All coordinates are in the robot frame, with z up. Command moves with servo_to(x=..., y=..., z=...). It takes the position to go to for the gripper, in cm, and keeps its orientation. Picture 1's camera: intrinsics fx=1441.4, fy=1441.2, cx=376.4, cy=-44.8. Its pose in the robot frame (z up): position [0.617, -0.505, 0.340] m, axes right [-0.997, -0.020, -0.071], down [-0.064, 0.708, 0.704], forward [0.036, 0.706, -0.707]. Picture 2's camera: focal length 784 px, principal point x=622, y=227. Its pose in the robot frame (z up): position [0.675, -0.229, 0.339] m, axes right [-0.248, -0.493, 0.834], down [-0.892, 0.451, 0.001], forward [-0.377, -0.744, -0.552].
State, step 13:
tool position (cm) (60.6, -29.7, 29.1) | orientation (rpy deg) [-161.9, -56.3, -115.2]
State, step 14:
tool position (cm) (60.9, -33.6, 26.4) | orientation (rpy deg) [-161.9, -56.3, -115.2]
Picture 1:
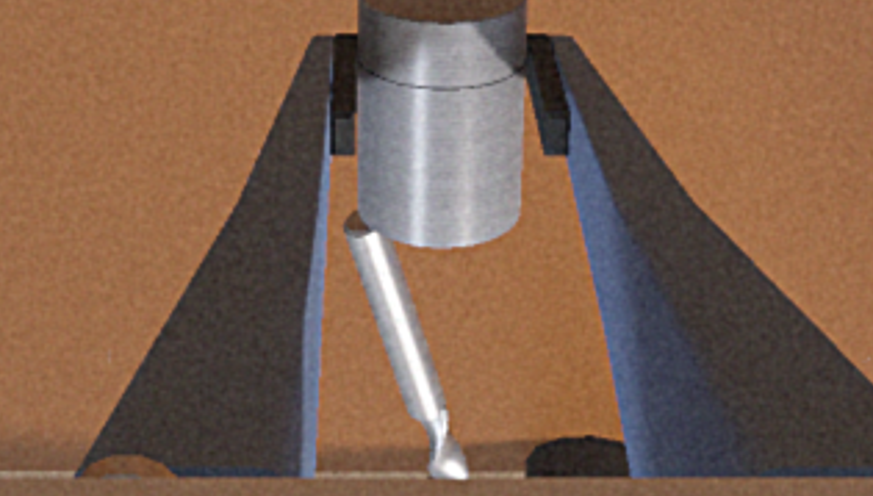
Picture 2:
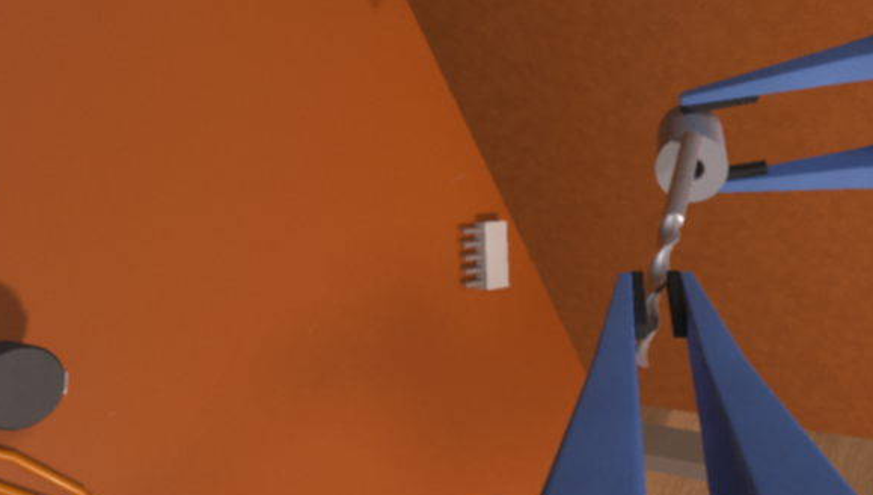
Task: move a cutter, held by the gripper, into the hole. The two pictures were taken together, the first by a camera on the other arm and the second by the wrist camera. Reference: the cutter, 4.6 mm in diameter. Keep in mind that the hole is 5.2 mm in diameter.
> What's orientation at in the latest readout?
[-161.9, -56.3, -115.2]
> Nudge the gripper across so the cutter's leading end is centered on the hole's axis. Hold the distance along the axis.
servo_to(x=60.1, y=-33.6, z=26.2)
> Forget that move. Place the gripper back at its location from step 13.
servo_to(x=60.6, y=-29.7, z=29.1)
